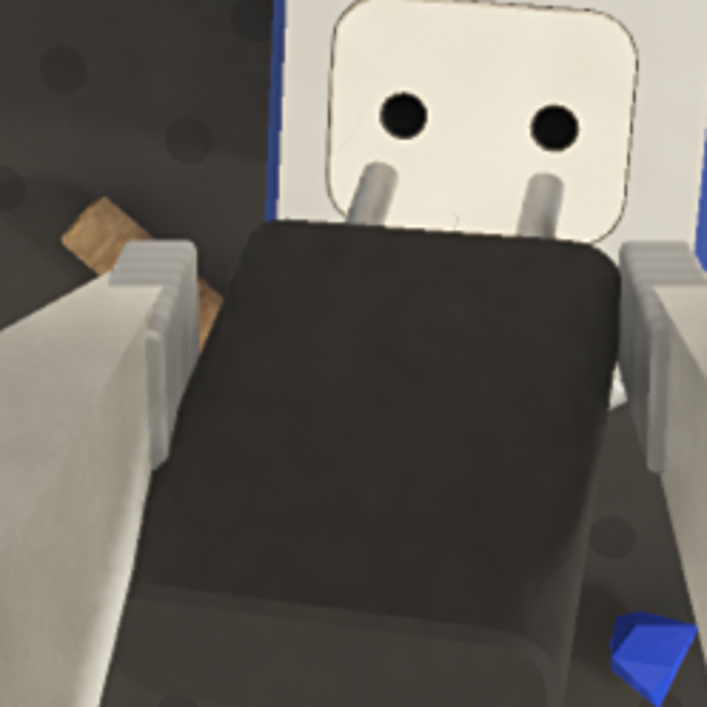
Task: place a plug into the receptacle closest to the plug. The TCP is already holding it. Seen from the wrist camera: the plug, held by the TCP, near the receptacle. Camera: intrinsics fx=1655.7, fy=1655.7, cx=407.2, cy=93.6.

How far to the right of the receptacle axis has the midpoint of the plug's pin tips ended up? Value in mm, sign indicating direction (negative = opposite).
-0.2
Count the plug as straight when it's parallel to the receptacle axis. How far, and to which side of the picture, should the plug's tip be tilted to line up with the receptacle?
6° to the left
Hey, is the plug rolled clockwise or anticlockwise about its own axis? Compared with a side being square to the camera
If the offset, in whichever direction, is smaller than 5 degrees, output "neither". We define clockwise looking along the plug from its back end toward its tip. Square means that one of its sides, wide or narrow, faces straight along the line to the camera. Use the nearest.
anticlockwise
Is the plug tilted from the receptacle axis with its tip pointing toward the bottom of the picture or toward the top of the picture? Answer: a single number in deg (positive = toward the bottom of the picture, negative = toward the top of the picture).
-25
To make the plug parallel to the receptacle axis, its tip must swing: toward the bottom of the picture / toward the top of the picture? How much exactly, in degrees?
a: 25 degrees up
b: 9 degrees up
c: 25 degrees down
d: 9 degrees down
c
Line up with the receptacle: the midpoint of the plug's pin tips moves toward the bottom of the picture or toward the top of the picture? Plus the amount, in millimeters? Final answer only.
up, 1.4 mm
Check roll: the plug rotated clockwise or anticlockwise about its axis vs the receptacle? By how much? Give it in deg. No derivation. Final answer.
anticlockwise, 5 degrees
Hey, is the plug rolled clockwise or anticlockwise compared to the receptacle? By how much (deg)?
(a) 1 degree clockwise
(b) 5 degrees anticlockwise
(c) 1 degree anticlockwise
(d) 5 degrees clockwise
b
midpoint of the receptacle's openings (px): [478, 122]
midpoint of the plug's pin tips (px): [463, 178]
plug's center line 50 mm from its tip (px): [359, 538]
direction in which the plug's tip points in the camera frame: [0.21, -0.61, 0.77]
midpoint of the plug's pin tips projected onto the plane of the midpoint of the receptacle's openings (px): [477, 132]
